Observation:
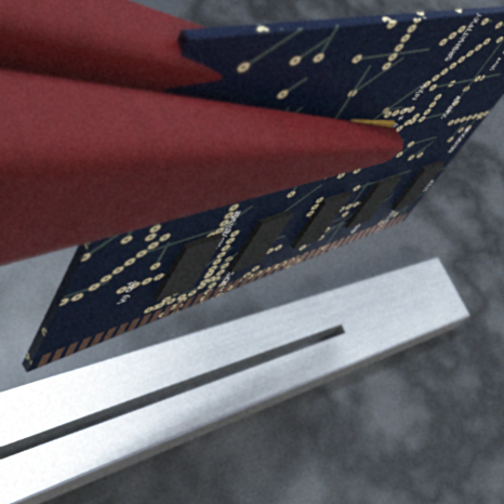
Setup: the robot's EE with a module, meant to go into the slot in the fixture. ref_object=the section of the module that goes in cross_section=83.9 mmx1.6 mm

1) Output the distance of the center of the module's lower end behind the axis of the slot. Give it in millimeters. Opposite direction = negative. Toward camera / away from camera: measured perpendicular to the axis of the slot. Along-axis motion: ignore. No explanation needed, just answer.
4
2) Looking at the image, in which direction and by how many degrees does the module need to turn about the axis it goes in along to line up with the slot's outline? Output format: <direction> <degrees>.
clockwise 7
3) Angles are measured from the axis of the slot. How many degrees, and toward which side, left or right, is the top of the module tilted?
5 degrees, left
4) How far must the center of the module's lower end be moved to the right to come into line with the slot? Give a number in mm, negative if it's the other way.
4
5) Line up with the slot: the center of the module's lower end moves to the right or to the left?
Right
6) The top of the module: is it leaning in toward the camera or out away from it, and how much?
Out away from the camera, 3 degrees
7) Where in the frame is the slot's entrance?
[186, 385]
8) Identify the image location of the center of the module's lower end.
[256, 276]
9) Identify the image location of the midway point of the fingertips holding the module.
[377, 123]
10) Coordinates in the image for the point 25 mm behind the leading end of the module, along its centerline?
[310, 196]
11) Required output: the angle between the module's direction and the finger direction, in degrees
72°
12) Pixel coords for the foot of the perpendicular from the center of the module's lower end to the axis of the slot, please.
[262, 303]
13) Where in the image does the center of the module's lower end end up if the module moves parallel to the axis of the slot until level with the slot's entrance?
[181, 360]
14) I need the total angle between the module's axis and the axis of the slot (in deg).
6°
